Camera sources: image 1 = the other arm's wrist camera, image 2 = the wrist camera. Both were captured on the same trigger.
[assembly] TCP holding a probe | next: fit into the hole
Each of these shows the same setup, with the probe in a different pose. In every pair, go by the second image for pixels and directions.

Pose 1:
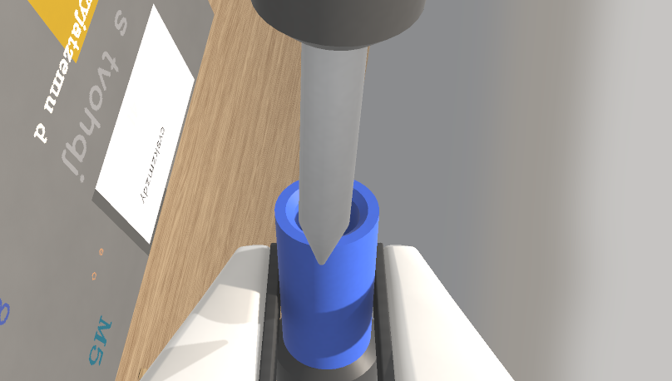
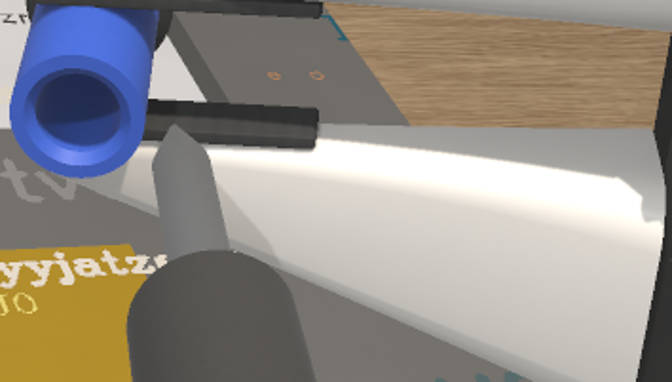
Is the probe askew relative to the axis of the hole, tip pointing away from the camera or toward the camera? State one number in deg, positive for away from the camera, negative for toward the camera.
3.4
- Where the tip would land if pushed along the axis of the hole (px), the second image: (174, 126)

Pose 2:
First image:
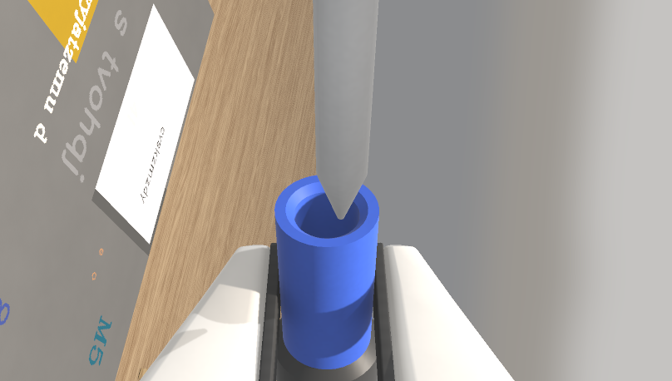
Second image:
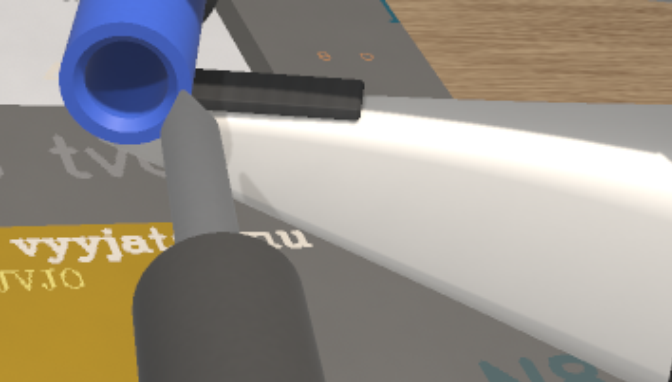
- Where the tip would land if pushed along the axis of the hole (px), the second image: (186, 72)

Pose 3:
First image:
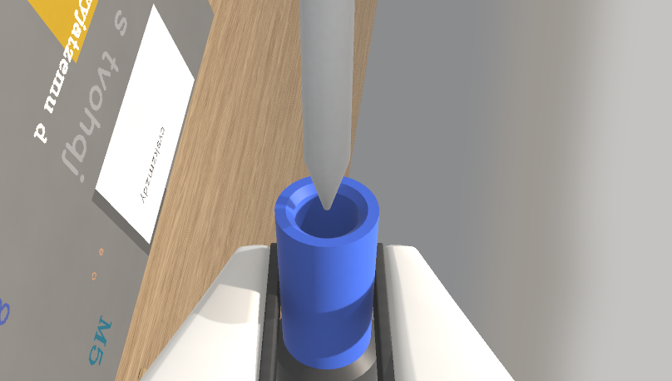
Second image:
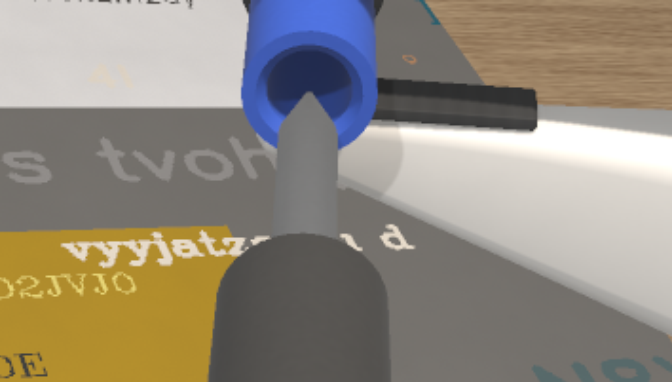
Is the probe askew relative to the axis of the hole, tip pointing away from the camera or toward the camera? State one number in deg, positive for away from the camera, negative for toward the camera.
0.0
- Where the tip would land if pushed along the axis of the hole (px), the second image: (309, 94)

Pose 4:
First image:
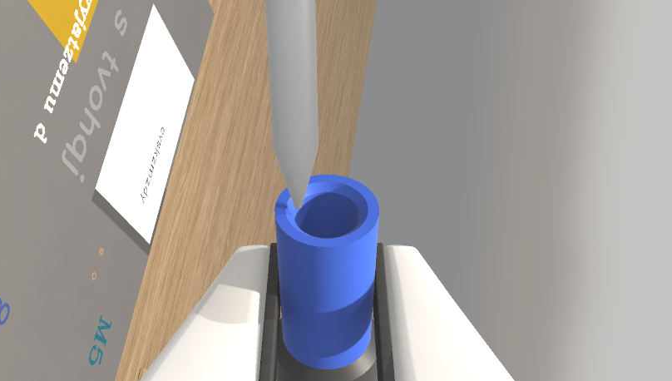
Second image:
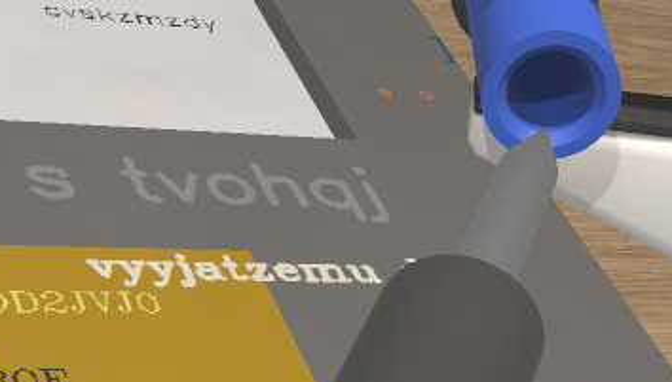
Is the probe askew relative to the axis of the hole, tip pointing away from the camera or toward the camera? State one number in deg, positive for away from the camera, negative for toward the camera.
5.2
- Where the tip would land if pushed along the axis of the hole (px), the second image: (544, 131)

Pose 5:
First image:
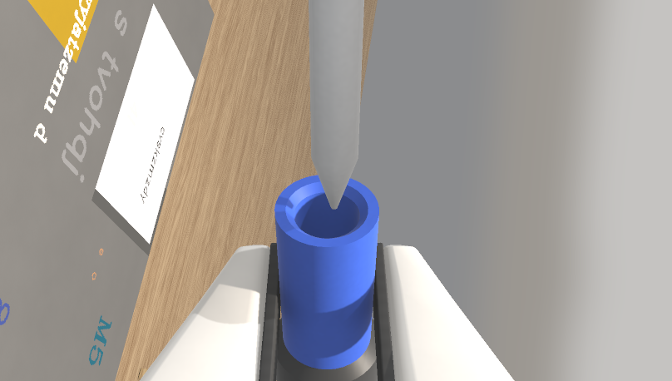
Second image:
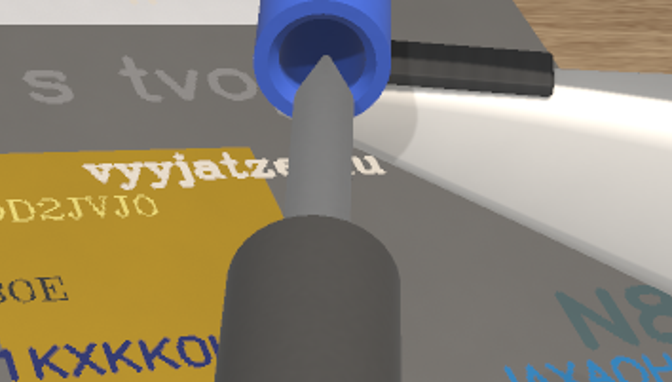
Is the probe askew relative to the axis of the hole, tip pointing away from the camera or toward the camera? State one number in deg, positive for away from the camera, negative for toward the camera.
0.0
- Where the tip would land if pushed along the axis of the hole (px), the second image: (326, 55)
